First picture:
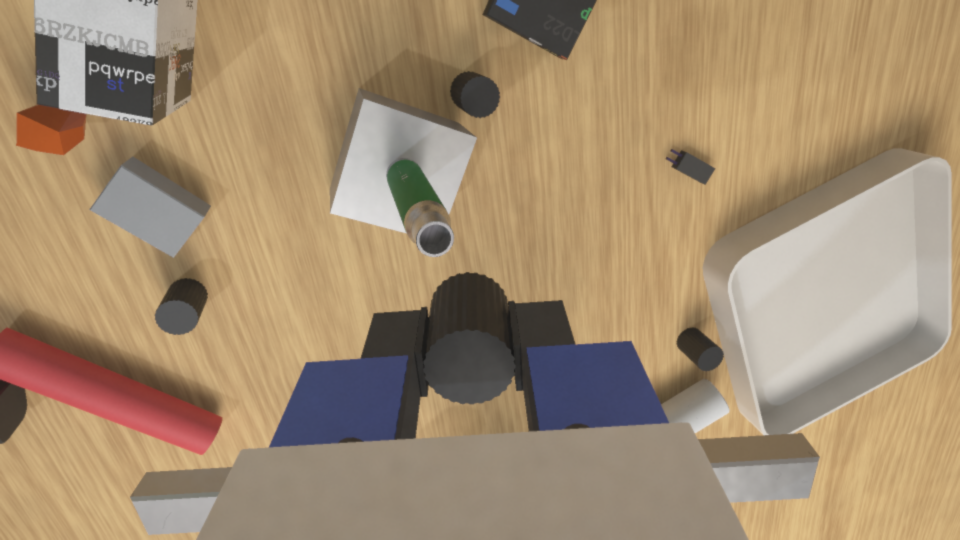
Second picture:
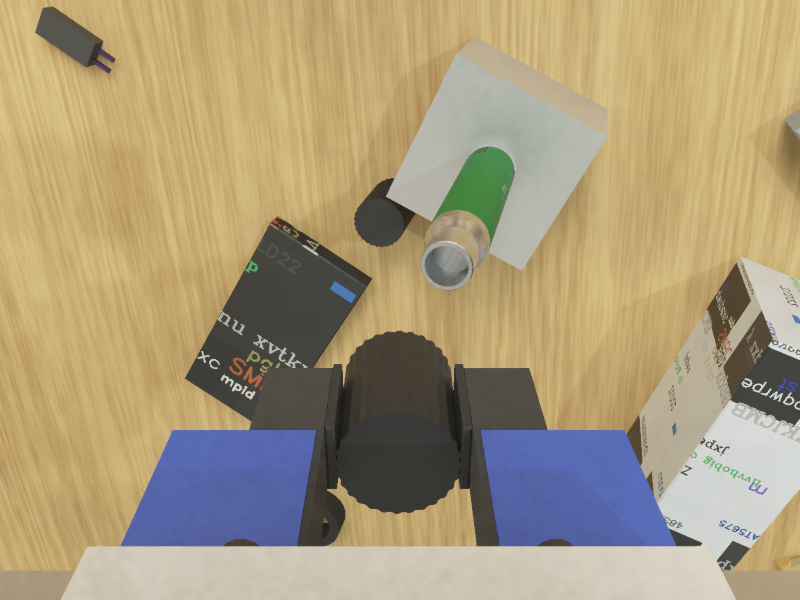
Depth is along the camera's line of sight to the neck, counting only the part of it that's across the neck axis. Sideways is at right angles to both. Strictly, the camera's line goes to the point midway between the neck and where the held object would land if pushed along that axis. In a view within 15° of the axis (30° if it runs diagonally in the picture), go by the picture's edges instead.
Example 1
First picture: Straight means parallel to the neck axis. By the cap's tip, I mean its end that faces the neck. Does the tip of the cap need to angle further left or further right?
Further left

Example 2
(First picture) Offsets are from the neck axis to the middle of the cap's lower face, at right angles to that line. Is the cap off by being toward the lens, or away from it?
Toward the lens, 0.9 mm.

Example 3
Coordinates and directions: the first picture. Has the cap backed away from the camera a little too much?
No
